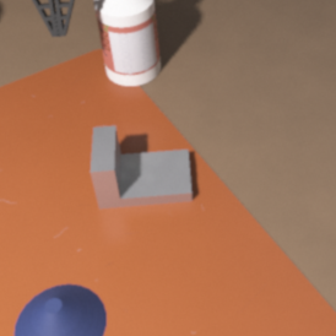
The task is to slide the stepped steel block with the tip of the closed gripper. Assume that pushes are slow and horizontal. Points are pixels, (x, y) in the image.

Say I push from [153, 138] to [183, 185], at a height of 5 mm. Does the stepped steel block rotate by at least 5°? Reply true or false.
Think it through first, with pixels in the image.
In the image, it goes mostly down.
The center of mass is at [128, 171]. Projected to the push's height, it's at [130, 179].
The push's line passes right of the center of mass.
Pushing down, right of the center of mass, turns it clockwise.
Answer: true
